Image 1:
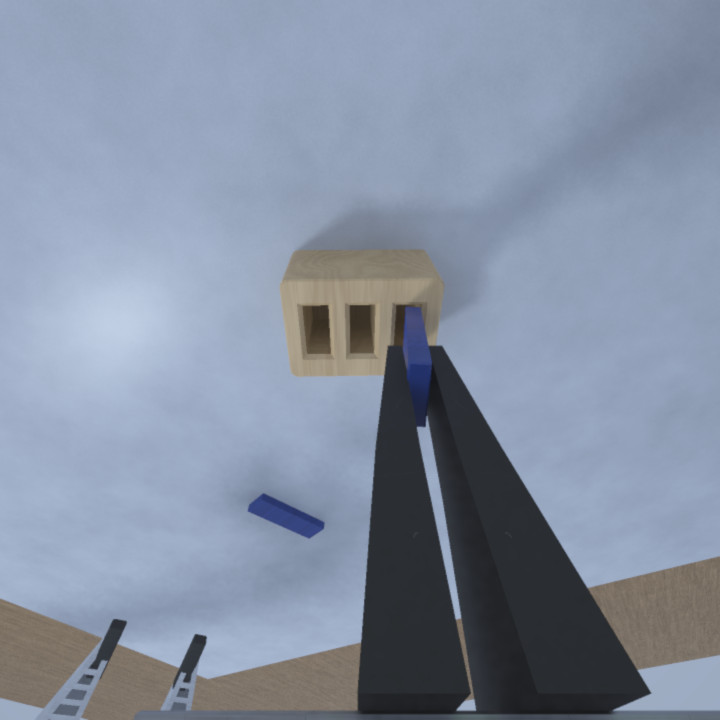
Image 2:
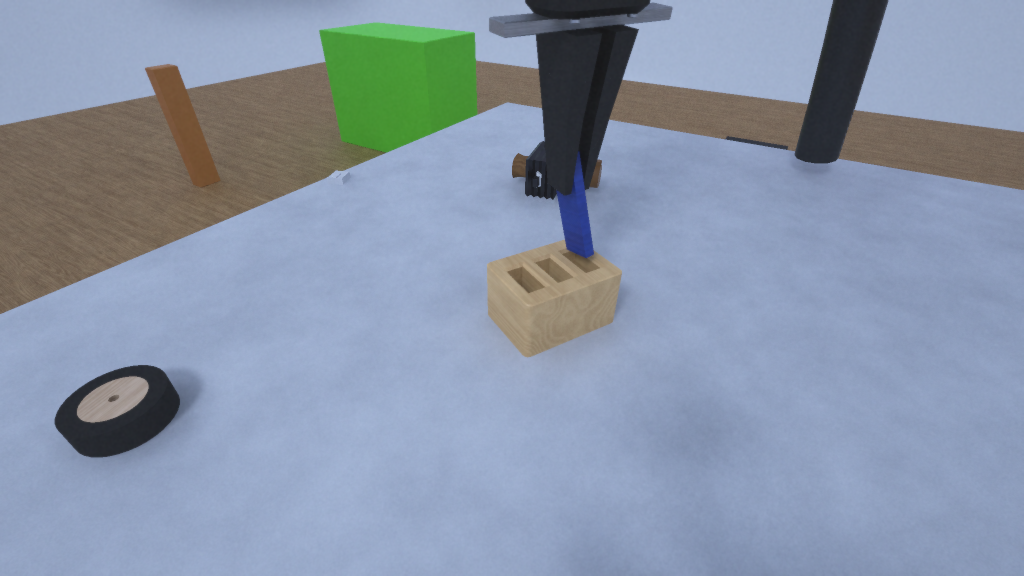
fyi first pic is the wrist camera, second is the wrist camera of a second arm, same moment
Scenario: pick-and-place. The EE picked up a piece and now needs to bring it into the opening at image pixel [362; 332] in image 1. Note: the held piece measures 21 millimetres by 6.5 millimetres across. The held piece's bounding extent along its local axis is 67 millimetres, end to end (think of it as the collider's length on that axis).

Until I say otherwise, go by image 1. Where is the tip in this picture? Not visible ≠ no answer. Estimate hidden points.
(411, 329)
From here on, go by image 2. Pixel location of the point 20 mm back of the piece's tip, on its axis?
(575, 224)
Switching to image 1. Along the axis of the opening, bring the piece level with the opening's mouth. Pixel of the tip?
(410, 326)
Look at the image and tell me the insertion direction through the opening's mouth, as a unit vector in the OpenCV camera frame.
[-0.03, -0.56, 0.82]
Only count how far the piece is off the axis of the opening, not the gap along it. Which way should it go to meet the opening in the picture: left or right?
Left
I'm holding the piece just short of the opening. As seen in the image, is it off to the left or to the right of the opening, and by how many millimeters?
To the right, 22.5 mm
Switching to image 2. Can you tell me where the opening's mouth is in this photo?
(554, 267)
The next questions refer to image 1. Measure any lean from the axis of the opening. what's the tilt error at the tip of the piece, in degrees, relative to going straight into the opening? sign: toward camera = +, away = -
-14°
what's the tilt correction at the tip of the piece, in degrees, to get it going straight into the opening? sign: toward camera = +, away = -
+14°
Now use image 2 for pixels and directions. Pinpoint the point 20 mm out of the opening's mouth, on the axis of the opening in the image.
(556, 239)
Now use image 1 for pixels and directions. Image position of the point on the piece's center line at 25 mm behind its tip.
(413, 347)
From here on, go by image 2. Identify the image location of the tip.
(580, 252)
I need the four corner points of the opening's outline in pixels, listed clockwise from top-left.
(535, 260), (550, 255), (574, 274), (558, 280)
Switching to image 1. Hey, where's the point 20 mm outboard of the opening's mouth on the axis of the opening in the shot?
(364, 356)
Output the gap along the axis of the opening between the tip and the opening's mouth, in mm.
2.6 mm
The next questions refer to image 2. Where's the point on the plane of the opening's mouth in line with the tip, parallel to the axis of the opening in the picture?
(579, 255)
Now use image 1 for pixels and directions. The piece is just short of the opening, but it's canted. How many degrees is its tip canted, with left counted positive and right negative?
-5°
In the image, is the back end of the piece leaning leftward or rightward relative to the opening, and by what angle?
Leftward, 5°
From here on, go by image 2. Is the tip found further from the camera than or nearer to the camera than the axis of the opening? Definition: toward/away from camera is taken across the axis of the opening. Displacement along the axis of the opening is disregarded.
Further
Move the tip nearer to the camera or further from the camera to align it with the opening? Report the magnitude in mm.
Nearer, 16.4 mm
